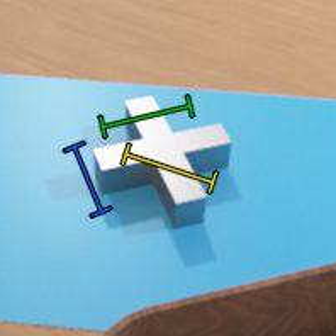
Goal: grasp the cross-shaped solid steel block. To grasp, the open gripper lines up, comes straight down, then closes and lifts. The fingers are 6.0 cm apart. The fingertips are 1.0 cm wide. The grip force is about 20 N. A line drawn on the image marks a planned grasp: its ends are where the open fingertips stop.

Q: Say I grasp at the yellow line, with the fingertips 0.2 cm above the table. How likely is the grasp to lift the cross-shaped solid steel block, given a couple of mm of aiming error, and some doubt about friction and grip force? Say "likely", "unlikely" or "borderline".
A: likely
